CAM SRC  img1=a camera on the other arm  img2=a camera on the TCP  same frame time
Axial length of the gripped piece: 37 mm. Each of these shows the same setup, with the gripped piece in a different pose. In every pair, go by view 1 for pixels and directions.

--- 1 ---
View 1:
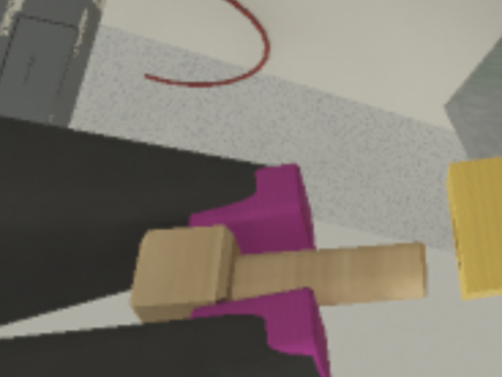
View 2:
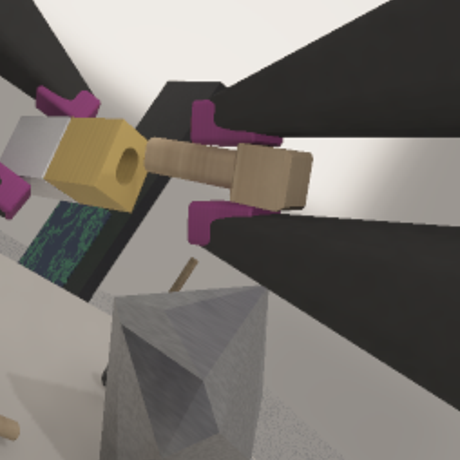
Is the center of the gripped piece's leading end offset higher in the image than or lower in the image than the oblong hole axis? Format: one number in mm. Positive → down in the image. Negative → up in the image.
4.2
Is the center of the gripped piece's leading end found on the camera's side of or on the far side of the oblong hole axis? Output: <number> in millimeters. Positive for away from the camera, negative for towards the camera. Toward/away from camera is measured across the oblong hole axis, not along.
0.4
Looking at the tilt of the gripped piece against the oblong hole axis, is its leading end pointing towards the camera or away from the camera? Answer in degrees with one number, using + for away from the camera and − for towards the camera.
-3
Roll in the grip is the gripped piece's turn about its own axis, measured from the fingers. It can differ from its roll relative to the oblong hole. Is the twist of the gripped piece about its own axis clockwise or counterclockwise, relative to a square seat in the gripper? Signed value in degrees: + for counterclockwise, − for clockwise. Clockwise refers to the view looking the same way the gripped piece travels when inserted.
0
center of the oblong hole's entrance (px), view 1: (455, 235)

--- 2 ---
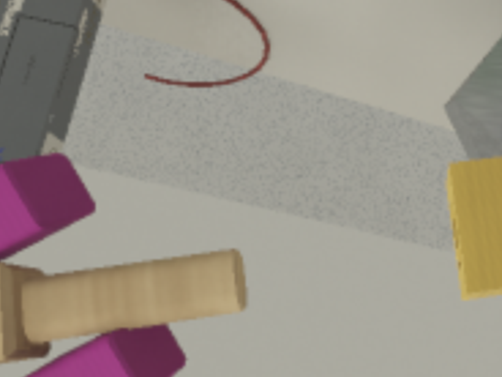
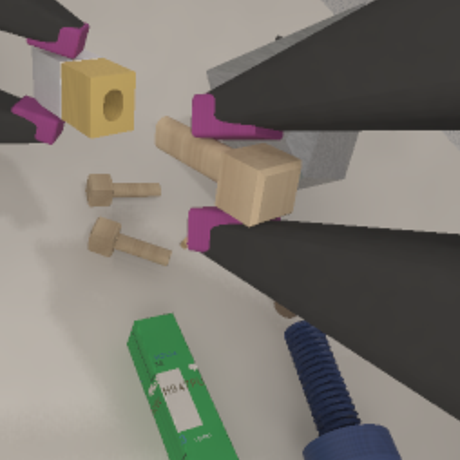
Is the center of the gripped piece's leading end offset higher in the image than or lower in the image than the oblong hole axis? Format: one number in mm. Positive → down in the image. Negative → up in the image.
2.0
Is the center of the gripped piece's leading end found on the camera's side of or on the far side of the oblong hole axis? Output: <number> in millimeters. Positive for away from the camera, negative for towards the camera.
-3.8
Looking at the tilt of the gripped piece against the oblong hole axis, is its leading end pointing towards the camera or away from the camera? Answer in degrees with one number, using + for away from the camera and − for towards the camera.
0
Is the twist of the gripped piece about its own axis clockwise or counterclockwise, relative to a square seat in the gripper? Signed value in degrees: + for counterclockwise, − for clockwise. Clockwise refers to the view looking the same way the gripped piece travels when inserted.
13
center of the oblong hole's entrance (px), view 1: (455, 235)

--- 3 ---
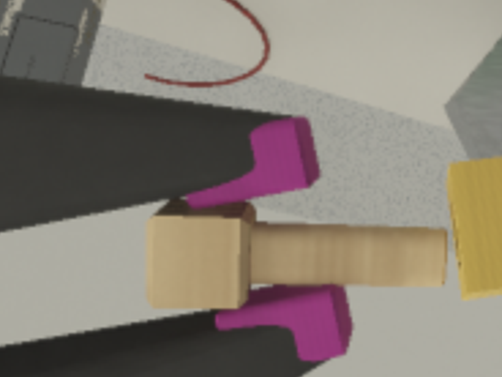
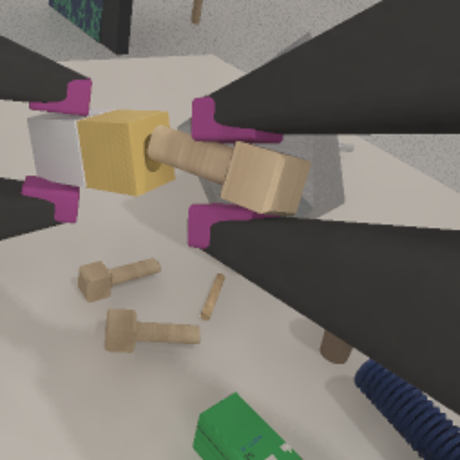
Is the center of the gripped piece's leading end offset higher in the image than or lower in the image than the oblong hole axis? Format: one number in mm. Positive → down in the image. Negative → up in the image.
2.9
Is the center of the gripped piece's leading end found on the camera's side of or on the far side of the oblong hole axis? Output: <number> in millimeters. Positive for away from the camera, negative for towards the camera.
-0.9
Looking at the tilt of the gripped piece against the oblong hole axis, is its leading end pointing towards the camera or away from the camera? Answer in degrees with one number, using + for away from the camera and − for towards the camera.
5
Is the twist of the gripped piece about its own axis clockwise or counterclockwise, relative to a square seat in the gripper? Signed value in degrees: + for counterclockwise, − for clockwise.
-5
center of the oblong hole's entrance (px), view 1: (455, 235)

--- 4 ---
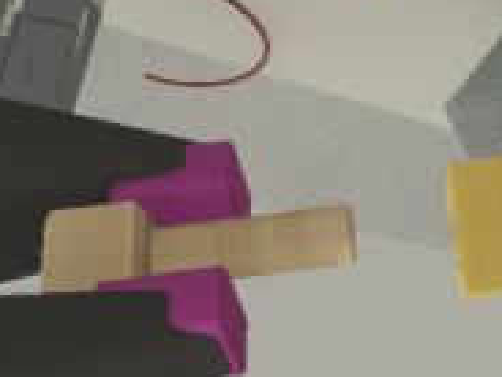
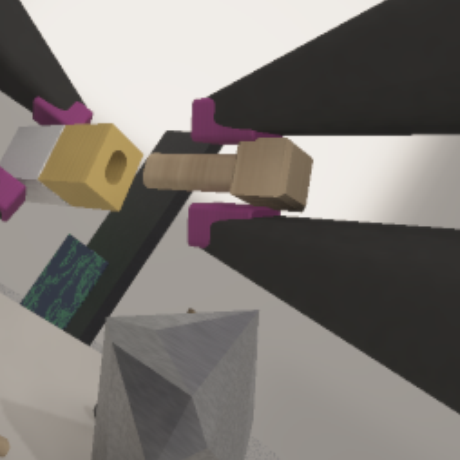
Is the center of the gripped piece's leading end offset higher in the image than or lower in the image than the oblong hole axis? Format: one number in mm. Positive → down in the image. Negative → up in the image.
-2.2
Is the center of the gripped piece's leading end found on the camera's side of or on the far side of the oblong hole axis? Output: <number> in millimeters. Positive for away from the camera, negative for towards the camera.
-1.9
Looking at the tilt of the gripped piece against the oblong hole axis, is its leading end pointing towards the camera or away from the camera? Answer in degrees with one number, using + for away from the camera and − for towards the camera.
0
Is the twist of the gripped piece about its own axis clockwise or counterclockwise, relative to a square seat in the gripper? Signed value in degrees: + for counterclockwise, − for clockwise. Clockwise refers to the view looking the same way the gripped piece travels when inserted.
-16
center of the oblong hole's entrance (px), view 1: (455, 235)
